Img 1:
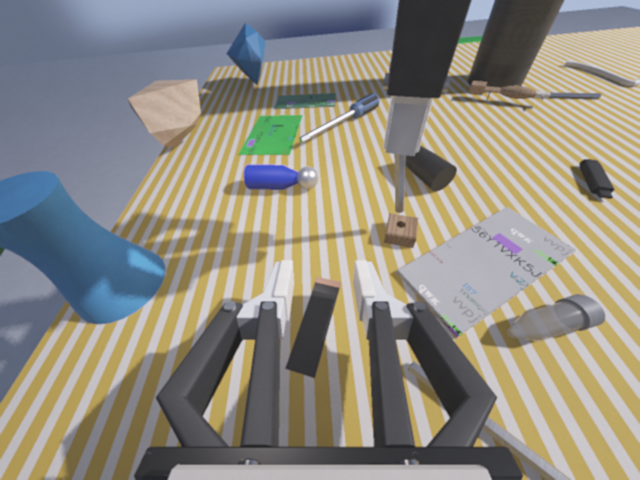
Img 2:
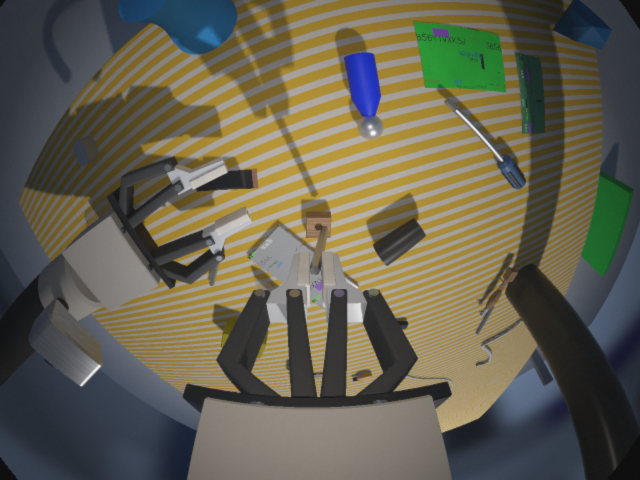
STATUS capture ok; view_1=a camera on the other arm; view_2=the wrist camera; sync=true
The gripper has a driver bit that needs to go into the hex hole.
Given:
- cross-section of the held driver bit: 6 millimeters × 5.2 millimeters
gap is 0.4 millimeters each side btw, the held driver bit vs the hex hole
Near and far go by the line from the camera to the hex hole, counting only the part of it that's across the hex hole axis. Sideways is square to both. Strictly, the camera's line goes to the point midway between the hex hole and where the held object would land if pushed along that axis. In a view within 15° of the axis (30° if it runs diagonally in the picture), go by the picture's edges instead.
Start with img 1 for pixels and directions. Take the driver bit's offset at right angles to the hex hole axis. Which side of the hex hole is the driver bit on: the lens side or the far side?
the far side

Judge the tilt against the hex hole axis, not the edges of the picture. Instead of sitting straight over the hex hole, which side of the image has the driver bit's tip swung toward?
Right

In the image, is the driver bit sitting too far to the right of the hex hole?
No

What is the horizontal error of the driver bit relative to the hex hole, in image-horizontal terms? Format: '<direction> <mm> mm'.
left 3.1 mm

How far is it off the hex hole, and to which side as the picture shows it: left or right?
3.1 mm to the left

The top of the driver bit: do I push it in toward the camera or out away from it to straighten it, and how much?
Out away from the camera, 8 degrees
